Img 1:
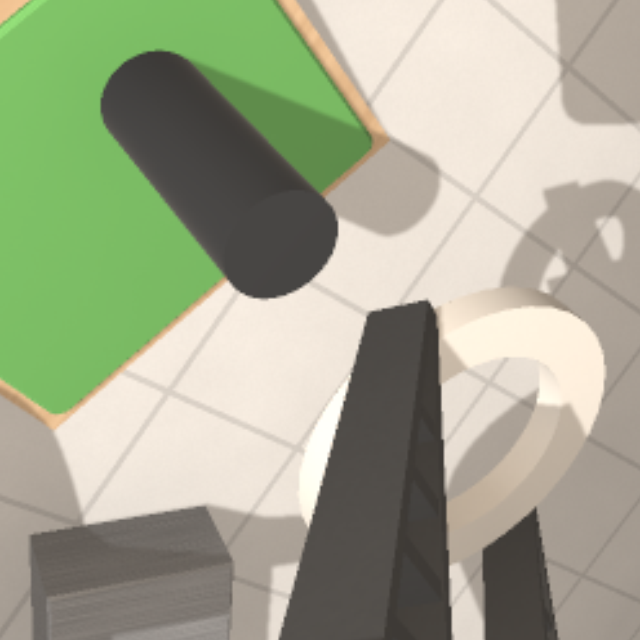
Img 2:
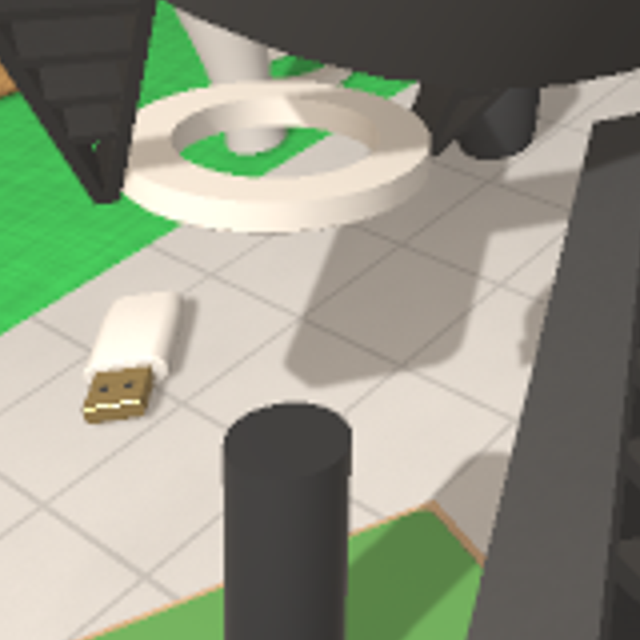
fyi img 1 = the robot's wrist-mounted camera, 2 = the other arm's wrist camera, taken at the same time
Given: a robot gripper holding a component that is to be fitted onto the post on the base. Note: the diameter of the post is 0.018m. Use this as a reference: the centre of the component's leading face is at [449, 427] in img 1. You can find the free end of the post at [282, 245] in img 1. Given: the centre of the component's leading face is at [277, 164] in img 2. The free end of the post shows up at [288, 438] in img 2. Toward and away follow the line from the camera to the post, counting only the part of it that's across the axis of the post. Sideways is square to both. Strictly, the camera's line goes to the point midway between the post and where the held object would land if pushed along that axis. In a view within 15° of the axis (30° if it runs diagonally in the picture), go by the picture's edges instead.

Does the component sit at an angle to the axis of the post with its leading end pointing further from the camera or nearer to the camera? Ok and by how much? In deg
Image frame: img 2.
0°
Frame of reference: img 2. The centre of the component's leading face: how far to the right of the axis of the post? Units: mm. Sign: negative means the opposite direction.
-1.8
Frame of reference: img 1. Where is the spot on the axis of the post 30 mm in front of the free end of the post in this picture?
[391, 368]
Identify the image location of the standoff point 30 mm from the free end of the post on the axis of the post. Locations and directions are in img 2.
[290, 256]
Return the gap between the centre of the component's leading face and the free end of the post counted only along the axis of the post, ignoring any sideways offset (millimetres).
43.9
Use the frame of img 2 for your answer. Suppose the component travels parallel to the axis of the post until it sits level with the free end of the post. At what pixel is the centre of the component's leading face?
[275, 441]
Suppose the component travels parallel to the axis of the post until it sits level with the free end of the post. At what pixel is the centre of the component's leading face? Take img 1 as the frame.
[278, 236]
